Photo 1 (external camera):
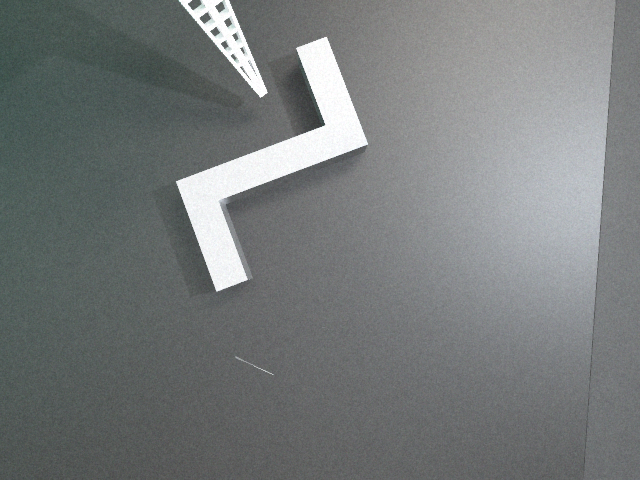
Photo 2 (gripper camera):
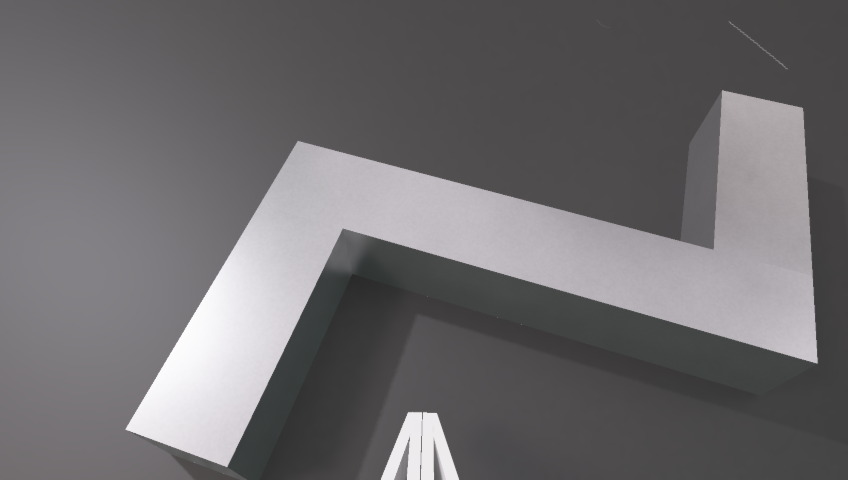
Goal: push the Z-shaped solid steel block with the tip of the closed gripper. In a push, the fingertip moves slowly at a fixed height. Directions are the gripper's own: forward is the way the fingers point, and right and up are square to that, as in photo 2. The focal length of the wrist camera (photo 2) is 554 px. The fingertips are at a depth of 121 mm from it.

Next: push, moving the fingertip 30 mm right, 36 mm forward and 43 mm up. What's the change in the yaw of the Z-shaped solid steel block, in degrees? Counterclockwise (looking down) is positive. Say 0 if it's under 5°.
0

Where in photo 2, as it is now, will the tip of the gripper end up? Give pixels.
(538, 218)

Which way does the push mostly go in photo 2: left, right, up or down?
up

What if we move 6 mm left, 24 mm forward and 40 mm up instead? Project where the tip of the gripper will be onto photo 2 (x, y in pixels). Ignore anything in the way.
(404, 228)
